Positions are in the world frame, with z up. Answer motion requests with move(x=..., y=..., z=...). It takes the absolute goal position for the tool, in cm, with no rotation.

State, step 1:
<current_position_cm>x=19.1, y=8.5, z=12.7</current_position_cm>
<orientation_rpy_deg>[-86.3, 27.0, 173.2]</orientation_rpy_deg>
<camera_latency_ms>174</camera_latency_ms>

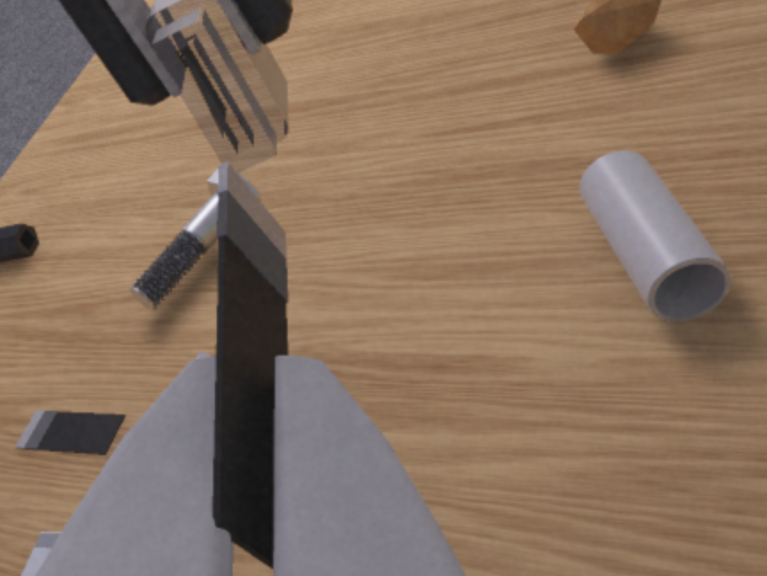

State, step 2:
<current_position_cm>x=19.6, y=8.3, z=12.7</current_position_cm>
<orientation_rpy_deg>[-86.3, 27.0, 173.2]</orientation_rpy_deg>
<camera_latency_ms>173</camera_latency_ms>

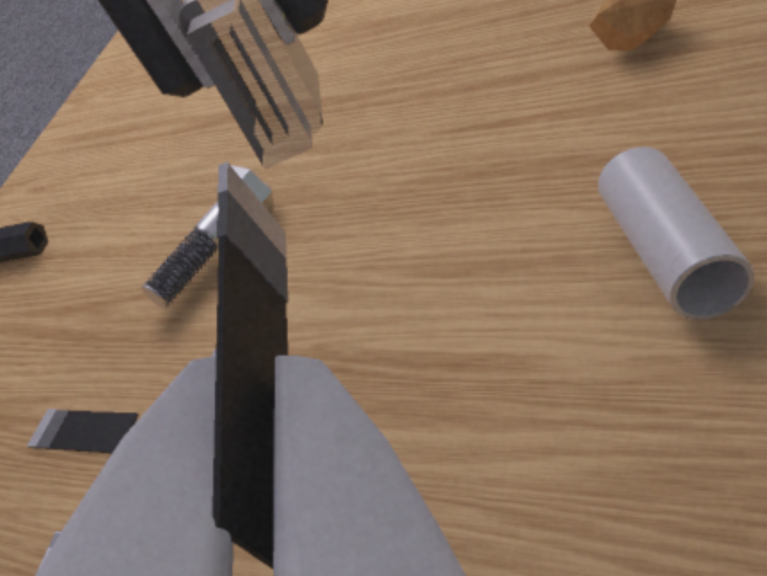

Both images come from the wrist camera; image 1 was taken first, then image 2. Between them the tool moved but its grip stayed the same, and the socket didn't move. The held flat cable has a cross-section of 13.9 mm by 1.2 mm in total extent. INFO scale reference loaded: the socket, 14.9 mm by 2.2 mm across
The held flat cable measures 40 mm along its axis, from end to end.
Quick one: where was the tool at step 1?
x=19.1, y=8.5, z=12.7

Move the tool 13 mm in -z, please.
move(x=19.6, y=8.3, z=11.4)
